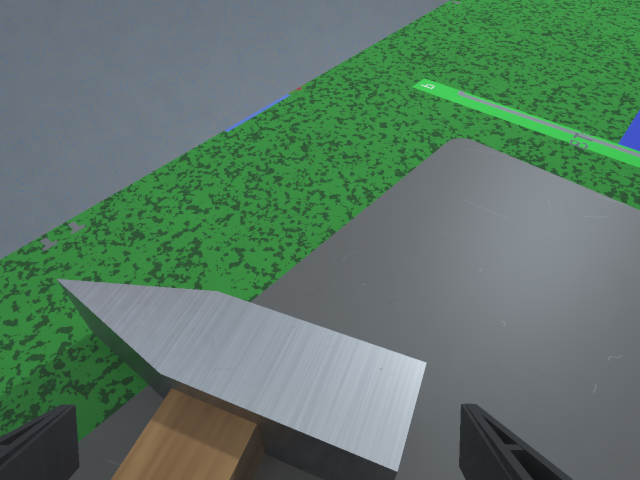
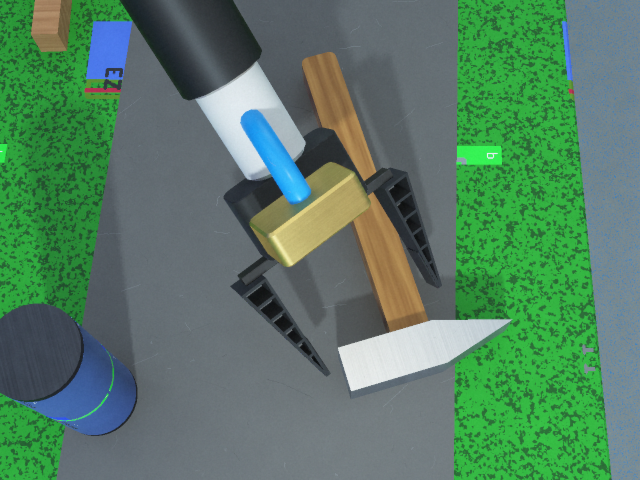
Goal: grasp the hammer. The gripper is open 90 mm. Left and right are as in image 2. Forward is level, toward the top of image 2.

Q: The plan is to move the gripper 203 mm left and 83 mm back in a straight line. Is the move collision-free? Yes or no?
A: No
